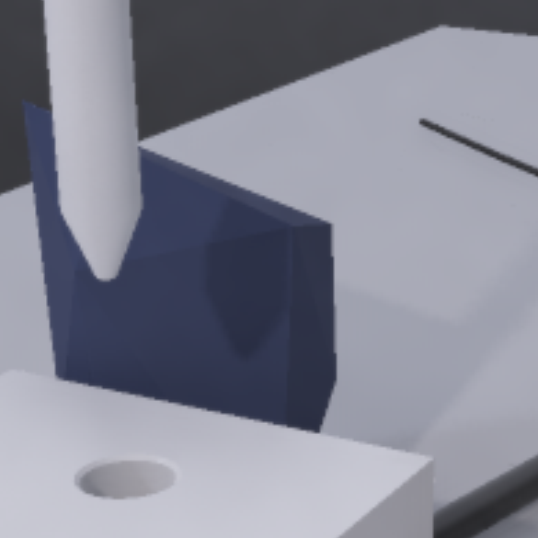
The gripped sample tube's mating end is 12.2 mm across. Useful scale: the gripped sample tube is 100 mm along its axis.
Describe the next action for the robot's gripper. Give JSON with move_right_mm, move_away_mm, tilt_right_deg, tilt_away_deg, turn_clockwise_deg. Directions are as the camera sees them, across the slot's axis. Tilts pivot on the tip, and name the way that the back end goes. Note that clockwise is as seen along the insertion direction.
{"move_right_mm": 1.1, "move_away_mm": -0.6, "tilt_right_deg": 0, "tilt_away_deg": 0, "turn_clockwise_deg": 0}
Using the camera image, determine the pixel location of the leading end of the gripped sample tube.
[106, 276]
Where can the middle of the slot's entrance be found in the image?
[127, 475]
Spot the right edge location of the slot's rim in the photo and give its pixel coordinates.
[176, 472]
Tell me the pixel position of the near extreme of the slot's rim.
[129, 496]
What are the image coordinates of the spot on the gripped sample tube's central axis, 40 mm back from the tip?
[87, 17]
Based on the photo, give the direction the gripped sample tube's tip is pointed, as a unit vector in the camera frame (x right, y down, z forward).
[-0.03, 0.92, 0.39]
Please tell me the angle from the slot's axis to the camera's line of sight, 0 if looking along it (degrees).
65°
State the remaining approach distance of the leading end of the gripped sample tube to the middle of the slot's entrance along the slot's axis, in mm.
34.0 mm
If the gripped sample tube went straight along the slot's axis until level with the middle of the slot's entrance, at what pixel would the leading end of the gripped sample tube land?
[120, 474]
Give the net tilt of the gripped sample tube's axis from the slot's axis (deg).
0°
